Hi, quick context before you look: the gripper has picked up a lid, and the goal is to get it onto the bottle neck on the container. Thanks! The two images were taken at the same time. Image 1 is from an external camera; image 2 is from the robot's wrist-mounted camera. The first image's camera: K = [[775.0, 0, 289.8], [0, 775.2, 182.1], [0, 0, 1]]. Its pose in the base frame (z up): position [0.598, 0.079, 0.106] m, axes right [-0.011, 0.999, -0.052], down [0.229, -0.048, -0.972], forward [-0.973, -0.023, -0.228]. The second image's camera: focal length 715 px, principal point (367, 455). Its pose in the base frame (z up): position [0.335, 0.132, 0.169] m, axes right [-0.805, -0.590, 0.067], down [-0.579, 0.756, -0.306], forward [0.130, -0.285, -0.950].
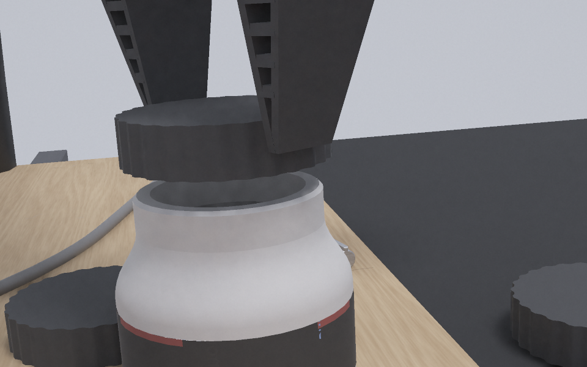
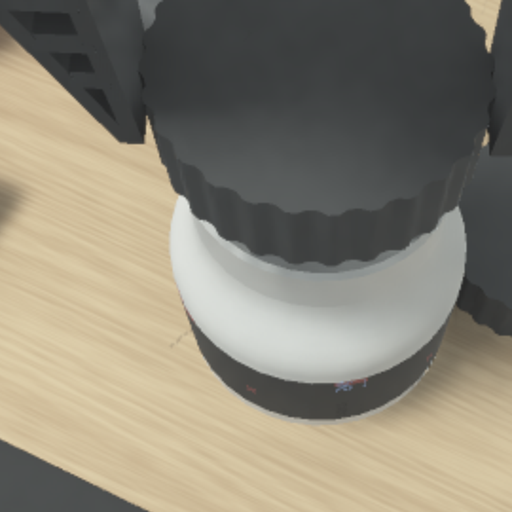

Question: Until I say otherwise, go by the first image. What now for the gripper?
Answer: It's lined up and straight, so push it straight on.
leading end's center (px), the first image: (226, 158)
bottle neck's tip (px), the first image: (228, 186)
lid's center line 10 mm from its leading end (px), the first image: (224, 121)
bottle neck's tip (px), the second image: (320, 157)
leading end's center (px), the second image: (320, 126)
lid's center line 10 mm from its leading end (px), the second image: (320, 81)
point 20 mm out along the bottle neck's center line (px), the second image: (321, 71)
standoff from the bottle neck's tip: 8.1 mm
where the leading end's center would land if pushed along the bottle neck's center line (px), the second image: (320, 158)
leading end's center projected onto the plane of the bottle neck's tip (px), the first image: (228, 186)
